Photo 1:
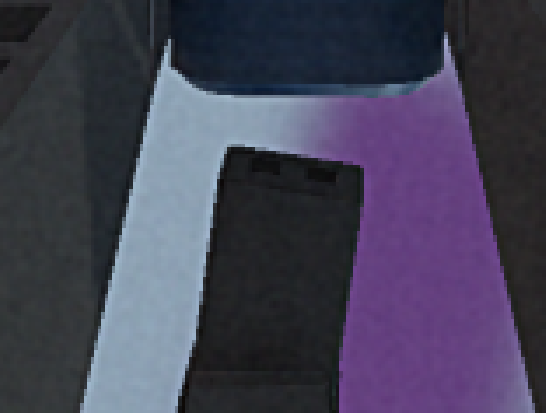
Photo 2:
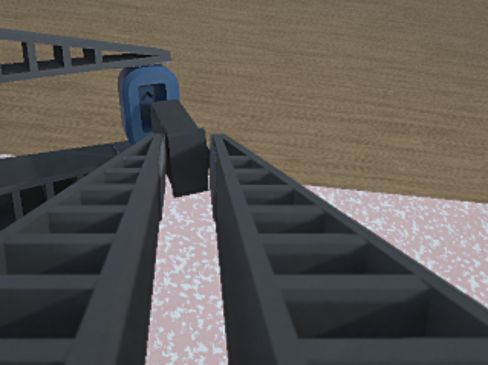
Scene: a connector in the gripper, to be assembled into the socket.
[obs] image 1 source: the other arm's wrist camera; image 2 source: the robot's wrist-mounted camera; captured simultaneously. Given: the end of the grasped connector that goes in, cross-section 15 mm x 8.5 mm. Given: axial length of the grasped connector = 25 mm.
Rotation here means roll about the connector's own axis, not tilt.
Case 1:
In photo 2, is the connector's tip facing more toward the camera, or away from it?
Away
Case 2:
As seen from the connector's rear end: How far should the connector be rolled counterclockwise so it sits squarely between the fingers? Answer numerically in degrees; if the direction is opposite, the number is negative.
-4
